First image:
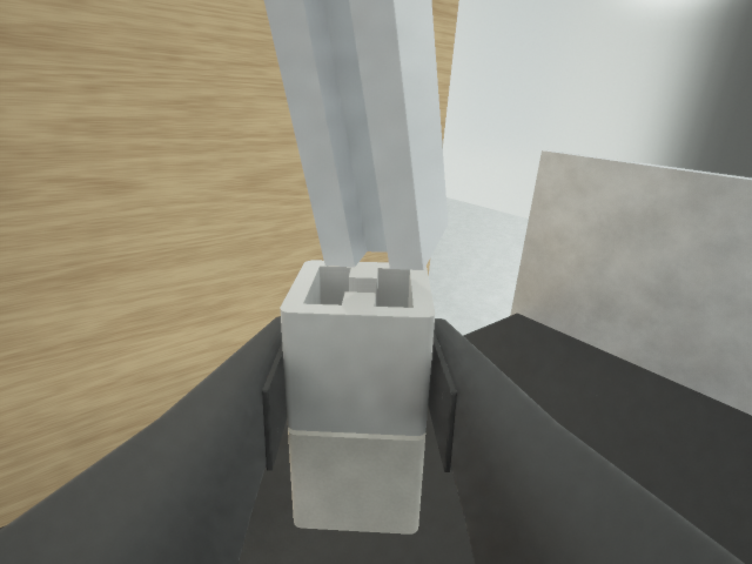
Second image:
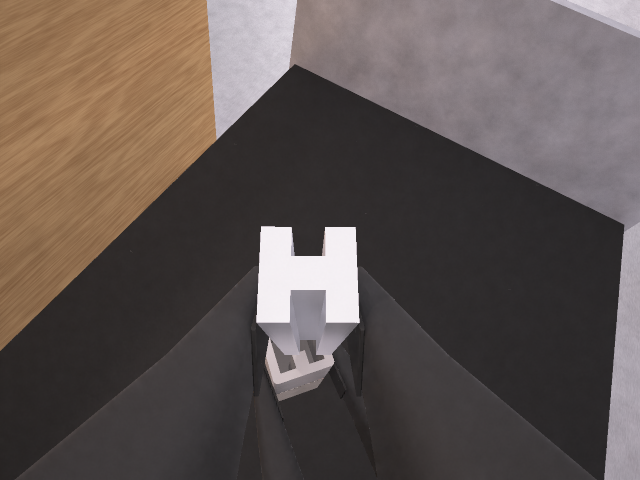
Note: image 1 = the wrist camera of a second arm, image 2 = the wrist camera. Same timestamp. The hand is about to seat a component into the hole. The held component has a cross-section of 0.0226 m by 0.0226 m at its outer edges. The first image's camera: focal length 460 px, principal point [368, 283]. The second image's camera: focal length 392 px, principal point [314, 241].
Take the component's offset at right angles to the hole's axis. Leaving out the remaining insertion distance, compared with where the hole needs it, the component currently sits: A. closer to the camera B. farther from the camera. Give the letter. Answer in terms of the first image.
B

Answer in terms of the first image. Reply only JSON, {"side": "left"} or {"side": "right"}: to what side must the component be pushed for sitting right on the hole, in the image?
{"side": "left"}

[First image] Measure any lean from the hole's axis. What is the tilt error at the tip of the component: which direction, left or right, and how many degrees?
Right, 10°

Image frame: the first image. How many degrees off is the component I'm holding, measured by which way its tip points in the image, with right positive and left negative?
10°

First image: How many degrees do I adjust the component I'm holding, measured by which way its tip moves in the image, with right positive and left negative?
-10°

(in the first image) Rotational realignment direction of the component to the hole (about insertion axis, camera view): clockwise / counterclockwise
counterclockwise

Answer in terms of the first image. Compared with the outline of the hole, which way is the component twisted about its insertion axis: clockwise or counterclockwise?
It's twisted clockwise.

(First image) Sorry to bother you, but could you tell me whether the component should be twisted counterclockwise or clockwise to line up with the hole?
Counterclockwise

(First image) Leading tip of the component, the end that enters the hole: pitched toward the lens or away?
Away

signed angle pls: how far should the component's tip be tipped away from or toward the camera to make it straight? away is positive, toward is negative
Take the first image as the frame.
-8°
